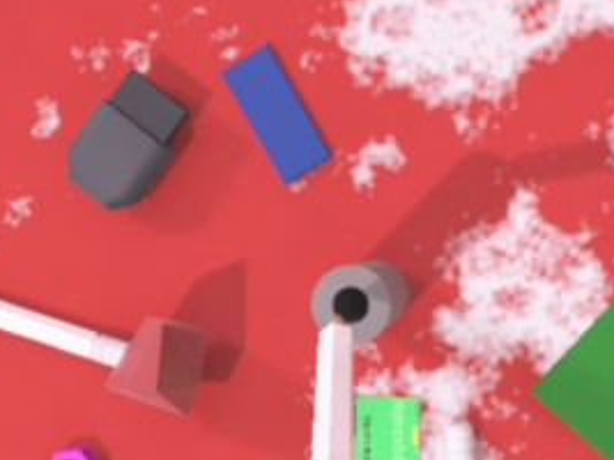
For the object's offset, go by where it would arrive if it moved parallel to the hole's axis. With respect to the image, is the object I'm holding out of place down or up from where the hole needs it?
down
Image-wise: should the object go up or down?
Up
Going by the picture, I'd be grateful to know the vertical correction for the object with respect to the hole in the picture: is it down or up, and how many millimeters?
Up, 1.7 mm
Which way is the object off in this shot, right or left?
It's off to the left.
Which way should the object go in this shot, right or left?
It should go right.
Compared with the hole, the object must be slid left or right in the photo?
Right
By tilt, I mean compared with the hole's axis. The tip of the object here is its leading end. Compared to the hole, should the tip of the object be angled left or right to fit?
Right.
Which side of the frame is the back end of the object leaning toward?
Right
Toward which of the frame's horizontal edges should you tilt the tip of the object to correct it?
Toward the bottom edge
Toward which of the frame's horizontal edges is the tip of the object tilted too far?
Toward the top edge
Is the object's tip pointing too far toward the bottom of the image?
No
